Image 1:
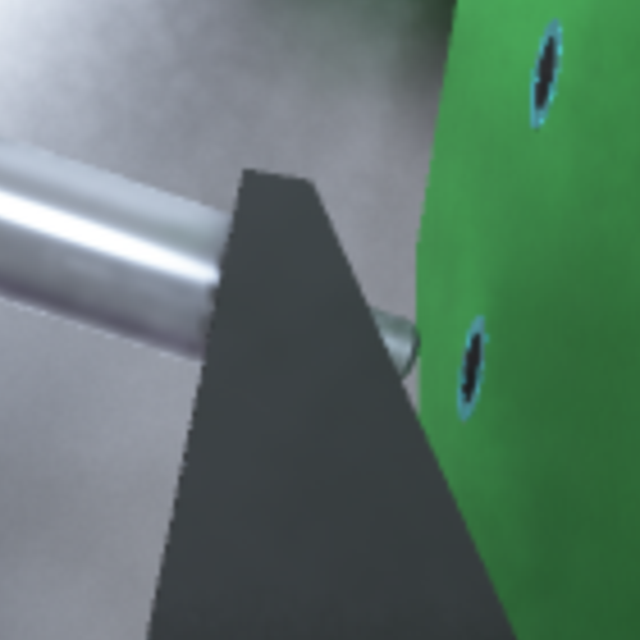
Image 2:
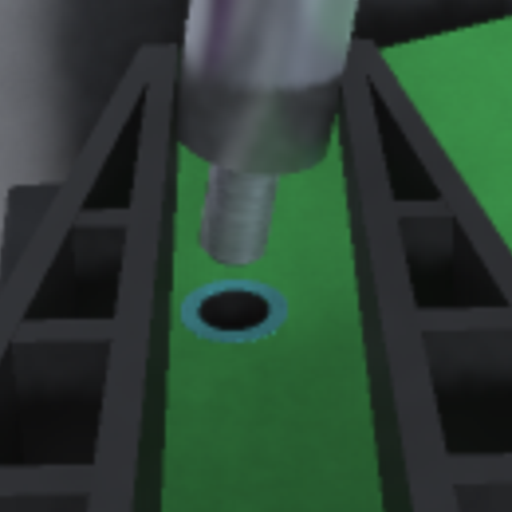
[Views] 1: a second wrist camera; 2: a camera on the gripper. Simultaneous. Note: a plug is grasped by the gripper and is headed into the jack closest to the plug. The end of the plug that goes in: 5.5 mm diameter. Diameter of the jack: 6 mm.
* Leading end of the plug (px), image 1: [410, 355]
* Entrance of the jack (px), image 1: [471, 368]
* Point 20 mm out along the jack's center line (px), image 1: [232, 327]
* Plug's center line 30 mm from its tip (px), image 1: [64, 239]
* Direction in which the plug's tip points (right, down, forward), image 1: [0.93, 0.33, 0.15]
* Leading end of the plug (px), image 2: [230, 252]
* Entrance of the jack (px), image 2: [234, 310]
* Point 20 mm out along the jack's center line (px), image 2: [224, 89]
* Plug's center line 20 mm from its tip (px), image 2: [268, 30]
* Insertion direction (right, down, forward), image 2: [0.04, 0.94, 0.35]
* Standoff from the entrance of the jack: 5.1 mm
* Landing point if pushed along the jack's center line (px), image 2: [233, 306]
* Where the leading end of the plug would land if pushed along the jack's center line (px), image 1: [470, 365]
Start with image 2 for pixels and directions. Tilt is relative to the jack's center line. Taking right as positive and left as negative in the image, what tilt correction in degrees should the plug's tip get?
10°
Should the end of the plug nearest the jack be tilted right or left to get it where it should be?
right
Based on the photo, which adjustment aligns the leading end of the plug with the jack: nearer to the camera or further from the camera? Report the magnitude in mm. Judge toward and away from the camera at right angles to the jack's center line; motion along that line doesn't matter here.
Nearer, 0.5 mm
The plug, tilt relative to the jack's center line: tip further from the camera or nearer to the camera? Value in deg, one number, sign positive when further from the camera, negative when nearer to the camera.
1
